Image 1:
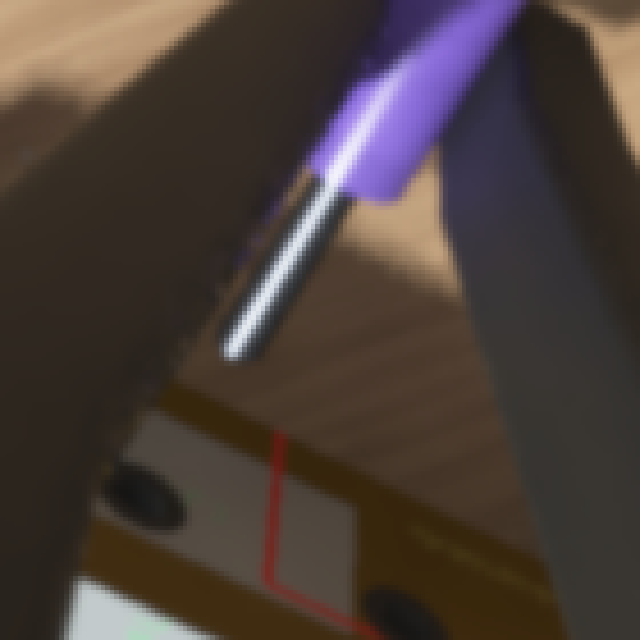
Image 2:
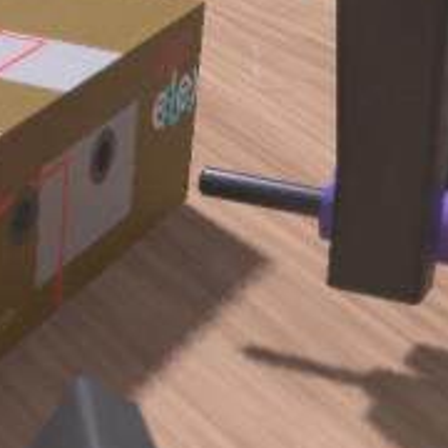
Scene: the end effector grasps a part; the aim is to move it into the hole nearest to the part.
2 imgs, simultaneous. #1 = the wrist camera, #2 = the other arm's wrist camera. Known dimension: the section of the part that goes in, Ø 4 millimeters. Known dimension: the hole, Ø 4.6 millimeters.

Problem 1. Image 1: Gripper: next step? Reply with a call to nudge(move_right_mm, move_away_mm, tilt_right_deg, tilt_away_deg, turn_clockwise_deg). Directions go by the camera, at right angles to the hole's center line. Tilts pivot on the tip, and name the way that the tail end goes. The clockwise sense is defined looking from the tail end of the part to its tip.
nudge(-0.1, -0.2, 1, 2, 0)

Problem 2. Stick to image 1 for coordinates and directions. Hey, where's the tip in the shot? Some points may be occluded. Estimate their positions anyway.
(234, 350)

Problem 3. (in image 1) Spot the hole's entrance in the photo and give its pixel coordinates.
(140, 496)

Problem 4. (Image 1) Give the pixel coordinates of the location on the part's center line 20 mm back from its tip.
(361, 141)

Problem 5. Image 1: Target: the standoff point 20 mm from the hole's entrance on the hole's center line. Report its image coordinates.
(265, 298)

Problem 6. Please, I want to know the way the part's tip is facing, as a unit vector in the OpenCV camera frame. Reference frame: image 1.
[-0.49, 0.80, 0.35]

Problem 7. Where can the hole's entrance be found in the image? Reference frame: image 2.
(102, 156)

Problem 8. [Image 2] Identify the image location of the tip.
(201, 180)

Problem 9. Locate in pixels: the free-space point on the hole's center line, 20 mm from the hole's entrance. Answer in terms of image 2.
(237, 187)

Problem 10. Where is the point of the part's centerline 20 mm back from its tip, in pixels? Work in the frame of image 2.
(345, 208)

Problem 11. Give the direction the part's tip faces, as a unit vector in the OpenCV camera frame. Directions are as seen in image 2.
[-0.87, -0.23, 0.44]

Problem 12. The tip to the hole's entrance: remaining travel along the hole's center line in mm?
15 mm

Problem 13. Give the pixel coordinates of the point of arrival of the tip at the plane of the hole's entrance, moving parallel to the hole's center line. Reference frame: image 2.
(102, 157)

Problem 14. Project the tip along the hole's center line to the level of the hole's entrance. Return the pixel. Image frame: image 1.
(142, 496)
